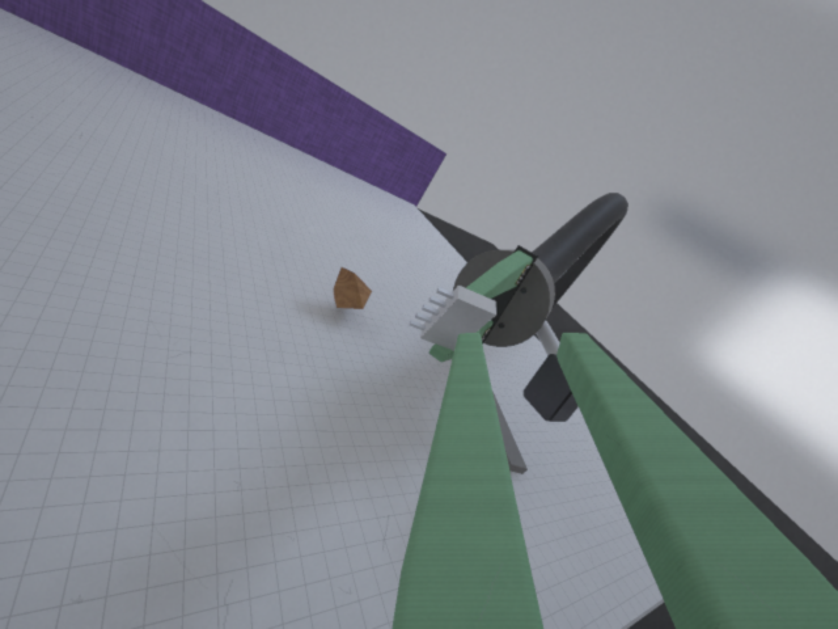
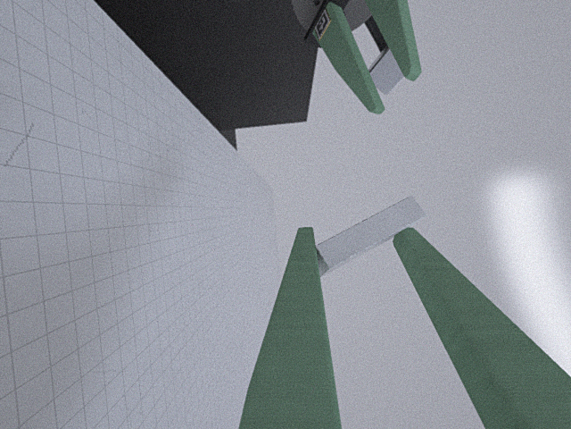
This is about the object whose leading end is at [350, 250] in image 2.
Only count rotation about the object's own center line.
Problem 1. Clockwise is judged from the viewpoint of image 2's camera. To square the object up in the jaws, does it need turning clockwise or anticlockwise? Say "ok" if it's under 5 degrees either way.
clockwise
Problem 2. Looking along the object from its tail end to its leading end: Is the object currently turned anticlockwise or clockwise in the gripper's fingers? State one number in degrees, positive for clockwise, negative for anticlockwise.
-28
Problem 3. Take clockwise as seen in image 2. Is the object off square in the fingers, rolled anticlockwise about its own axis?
yes
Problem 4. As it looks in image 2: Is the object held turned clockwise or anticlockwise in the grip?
anticlockwise
